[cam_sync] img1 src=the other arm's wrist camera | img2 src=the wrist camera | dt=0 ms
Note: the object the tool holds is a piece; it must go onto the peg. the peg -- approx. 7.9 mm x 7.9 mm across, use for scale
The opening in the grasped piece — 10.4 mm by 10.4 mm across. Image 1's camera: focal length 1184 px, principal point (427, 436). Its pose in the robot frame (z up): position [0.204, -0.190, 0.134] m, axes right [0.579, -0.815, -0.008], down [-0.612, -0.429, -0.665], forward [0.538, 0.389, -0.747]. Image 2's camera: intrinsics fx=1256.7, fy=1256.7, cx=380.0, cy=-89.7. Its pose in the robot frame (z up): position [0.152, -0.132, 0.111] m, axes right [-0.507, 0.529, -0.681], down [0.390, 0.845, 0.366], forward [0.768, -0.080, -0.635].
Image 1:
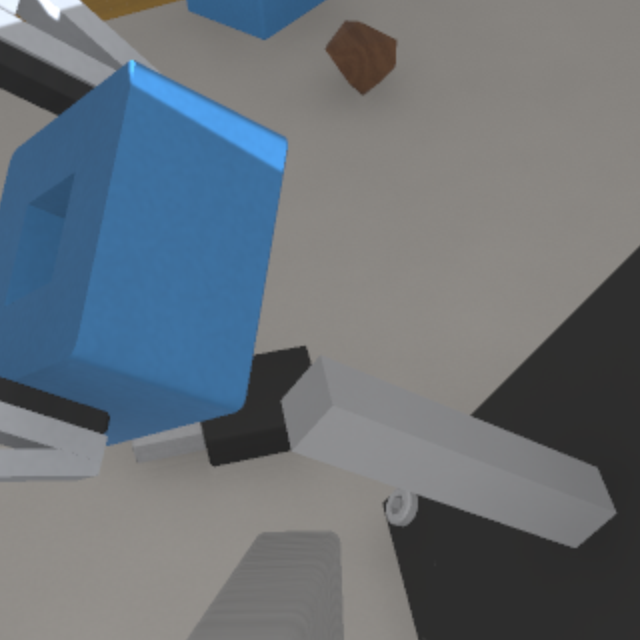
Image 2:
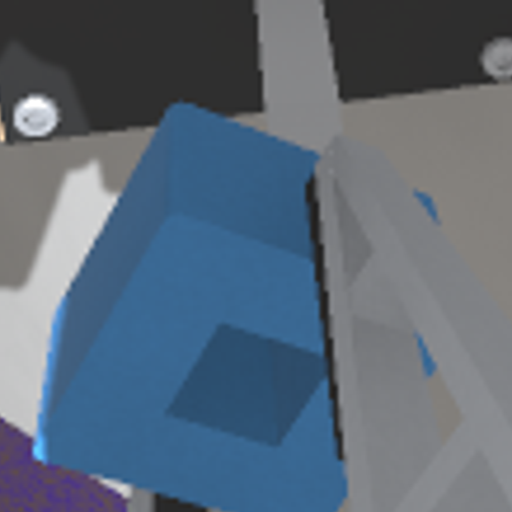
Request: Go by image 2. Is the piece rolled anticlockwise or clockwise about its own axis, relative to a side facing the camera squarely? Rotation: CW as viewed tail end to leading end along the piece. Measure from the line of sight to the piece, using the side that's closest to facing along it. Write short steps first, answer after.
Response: Across its leading end, its midline runs from (109, 212) to (369, 302)
Square to the camera, that would run from (96, 270) to (387, 247)
So it's rolled about 29° clockwise
Answer: clockwise

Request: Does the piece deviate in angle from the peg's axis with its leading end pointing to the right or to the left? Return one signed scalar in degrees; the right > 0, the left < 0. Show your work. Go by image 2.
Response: Leading end at (244, 259)
10 mm back along its center line: (247, 335)
If it were straight, that would be at (247, 339)
The difference has a component of 0.1 px to the right
At about 11.77 px/mm, that's 0.1 / 11.77 = 0.0 mm
Its tail end leans asin(0.0 / 10) = 0° that way
Answer: 0

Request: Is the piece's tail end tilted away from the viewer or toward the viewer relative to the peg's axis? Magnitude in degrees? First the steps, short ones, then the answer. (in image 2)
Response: If it were straight, the piece would be seen about 42° from end-on
It's seen about 39° from end-on
Its tail end leans 42 - 39 = 3° toward the viewer, so its leading end points away from the viewer
Answer: toward, 3 deg

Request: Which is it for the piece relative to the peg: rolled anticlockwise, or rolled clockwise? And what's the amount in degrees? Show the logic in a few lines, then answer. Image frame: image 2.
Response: Across its leading end, its midline runs from (109, 212) to (369, 302)
Matched to the peg, that would run from (98, 279) to (386, 239)
So it's rolled about 33° clockwise
Answer: clockwise, 33 deg

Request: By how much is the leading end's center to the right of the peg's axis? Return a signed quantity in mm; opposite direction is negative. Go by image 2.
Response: -7.1
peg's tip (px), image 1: (306, 402)
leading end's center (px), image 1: (193, 299)
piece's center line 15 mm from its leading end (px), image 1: (48, 244)
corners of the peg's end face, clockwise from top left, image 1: (320, 354), (332, 405), (291, 451), (280, 400)
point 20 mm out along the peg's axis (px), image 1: (142, 341)
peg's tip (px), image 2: (305, 132)
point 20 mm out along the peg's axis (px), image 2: (322, 262)
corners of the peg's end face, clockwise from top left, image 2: (264, 107), (339, 97), (344, 157), (272, 167)
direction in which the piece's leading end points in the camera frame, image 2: [-0.13, -0.41, 0.90]
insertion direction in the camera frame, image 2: [-0.13, -0.44, 0.89]
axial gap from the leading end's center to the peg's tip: 18.4 mm
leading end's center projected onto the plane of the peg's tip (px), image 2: (238, 140)
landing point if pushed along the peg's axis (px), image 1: (344, 361)
